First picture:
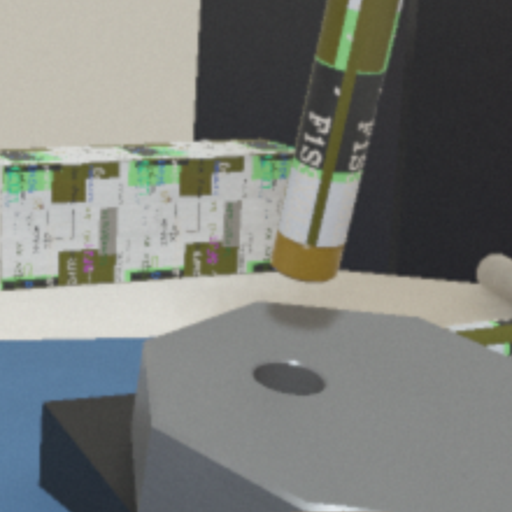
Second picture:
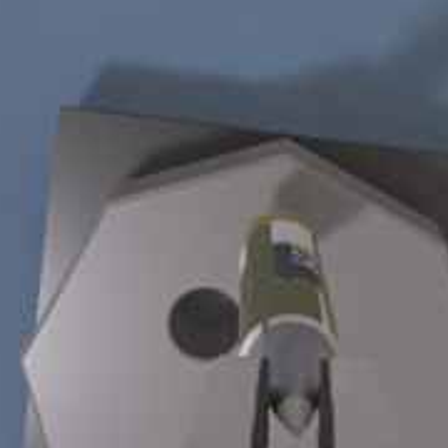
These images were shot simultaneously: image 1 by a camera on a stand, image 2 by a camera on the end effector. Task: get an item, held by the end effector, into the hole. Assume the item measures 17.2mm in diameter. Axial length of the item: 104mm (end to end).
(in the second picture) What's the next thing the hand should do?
Move the item 18 mm to the left and 23 mm toward the bottom of the picture. Then slide it straight in.

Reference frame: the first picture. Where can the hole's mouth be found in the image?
[289, 376]

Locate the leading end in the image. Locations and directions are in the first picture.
[302, 270]

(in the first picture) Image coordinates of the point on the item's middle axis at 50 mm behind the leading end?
[345, 84]

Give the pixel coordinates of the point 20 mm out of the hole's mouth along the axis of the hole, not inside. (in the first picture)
[303, 303]

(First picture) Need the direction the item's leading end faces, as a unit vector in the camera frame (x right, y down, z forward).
[-0.12, 0.89, 0.43]

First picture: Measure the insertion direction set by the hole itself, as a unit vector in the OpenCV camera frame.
[-0.09, 0.90, 0.43]

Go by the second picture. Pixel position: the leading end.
[279, 247]

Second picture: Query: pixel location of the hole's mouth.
[205, 324]

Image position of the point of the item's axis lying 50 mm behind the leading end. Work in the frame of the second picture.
[285, 315]

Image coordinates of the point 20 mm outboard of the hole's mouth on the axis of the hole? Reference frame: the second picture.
[199, 350]

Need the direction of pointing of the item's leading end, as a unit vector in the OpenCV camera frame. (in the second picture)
[-0.04, -0.15, 0.99]

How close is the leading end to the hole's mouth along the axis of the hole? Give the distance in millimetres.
17 mm

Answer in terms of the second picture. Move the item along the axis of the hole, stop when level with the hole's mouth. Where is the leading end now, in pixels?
[279, 231]

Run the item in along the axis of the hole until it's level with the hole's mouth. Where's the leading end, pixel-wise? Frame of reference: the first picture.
[292, 328]

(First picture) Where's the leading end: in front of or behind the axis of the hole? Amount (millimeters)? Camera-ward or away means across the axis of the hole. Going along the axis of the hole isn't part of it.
behind, 29 mm

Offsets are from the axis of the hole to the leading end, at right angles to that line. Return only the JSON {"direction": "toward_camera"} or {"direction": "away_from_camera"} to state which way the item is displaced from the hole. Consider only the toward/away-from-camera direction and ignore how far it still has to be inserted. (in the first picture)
{"direction": "away_from_camera"}
